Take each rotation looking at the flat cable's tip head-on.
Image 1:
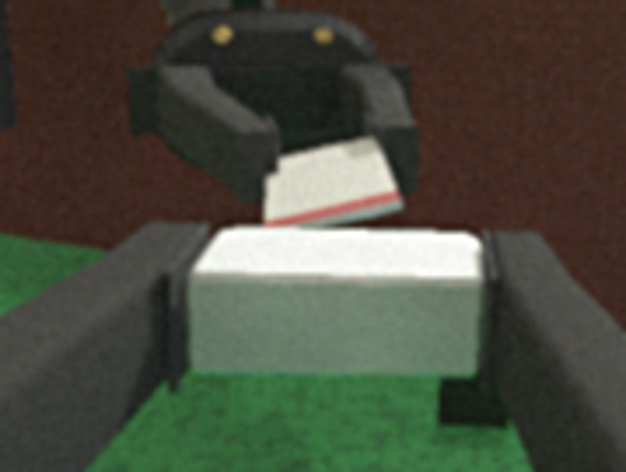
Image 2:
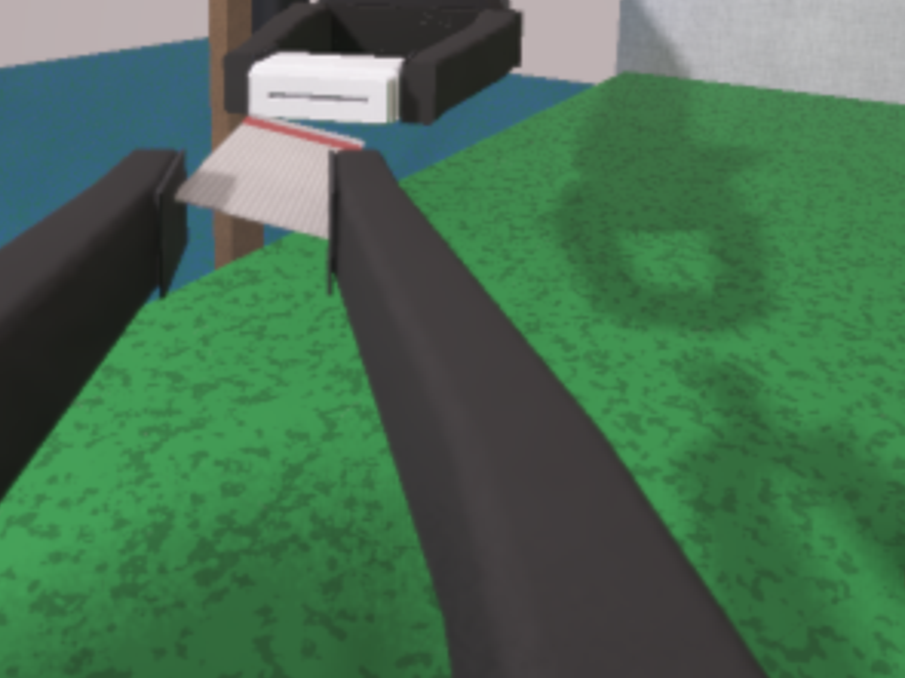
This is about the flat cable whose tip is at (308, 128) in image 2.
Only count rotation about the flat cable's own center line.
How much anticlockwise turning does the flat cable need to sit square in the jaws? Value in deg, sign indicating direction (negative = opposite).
-12.7
